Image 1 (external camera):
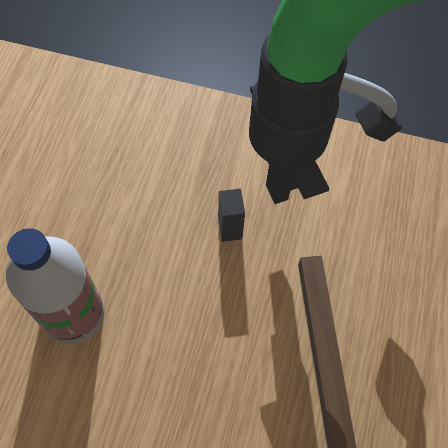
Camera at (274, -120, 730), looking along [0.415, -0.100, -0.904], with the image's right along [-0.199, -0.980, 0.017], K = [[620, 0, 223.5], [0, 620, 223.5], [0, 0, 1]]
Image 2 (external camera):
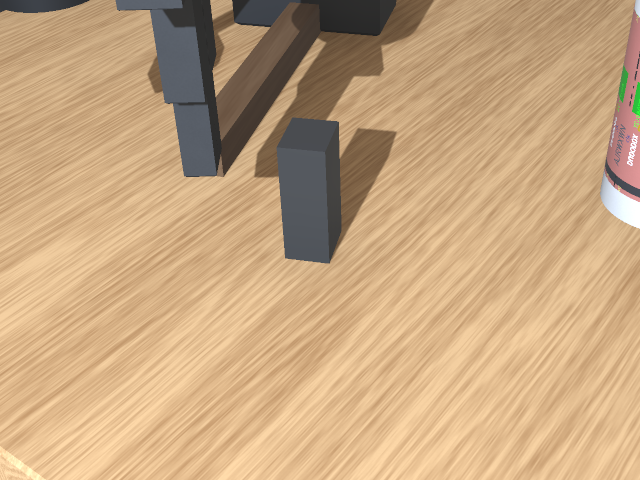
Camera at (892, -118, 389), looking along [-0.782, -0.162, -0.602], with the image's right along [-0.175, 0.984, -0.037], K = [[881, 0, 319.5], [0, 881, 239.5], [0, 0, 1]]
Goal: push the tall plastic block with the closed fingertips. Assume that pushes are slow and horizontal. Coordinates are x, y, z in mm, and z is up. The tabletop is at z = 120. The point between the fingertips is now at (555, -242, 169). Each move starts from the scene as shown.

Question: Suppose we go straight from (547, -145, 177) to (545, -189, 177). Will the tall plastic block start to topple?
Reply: Yes

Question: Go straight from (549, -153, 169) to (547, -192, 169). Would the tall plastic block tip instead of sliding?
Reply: Yes

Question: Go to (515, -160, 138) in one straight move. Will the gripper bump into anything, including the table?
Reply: Yes.
